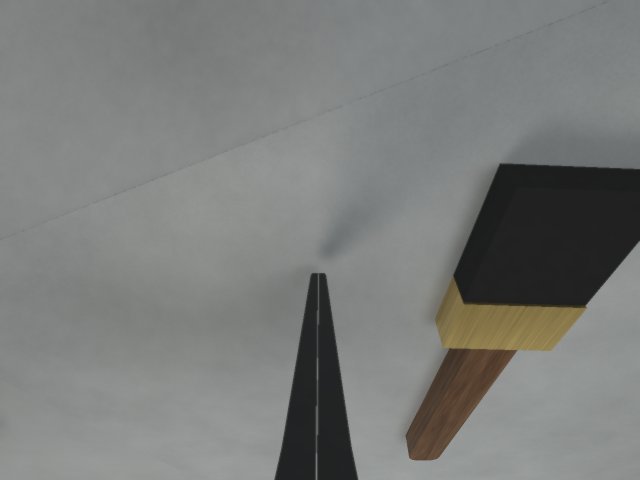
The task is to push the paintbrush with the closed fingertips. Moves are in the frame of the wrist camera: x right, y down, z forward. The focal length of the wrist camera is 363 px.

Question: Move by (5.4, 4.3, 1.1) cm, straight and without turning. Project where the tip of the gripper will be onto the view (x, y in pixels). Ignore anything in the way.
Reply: (464, 390)

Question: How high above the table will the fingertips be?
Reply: 2.5 cm

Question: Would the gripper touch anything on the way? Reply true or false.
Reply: false
